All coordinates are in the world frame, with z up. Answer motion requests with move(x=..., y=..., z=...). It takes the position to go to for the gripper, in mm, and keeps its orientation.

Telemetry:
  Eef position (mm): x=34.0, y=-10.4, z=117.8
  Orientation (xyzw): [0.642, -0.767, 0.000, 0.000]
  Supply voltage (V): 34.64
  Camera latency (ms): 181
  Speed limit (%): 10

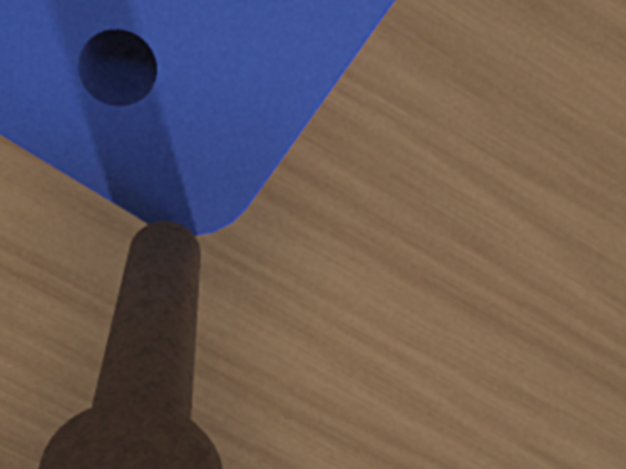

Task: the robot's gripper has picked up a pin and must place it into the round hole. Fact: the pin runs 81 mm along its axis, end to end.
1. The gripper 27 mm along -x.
move(x=7.0, y=-10.4, z=117.8)
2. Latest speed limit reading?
10%
